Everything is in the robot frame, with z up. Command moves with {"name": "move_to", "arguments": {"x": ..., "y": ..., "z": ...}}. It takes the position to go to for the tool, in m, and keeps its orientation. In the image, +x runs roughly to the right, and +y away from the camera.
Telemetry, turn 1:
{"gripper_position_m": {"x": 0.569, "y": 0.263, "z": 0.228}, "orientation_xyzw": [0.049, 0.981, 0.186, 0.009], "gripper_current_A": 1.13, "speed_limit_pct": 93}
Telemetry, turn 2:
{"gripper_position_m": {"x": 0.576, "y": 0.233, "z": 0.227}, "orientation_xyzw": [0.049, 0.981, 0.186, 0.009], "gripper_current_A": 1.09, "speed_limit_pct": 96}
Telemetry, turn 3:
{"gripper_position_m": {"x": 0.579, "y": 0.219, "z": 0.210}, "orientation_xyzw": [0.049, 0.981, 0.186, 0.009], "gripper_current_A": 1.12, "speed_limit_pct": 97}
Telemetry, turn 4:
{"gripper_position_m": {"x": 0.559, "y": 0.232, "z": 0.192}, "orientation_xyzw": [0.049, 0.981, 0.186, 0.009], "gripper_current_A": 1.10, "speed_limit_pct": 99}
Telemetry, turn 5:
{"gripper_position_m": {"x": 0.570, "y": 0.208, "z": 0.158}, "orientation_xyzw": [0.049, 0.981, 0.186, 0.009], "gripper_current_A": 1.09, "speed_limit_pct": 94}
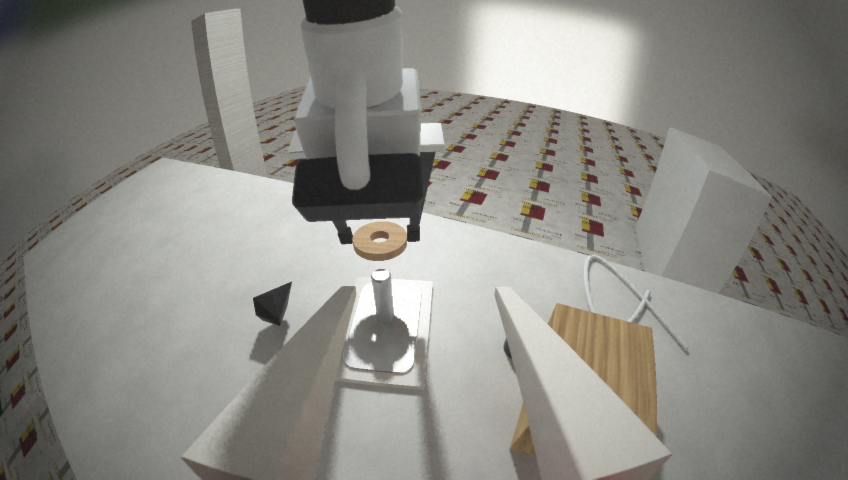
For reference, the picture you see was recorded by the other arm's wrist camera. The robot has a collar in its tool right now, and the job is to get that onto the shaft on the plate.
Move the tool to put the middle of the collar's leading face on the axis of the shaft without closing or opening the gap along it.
{"name": "move_to", "arguments": {"x": 0.568, "y": 0.171, "z": 0.158}}
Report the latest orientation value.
[0.049, 0.981, 0.186, 0.009]
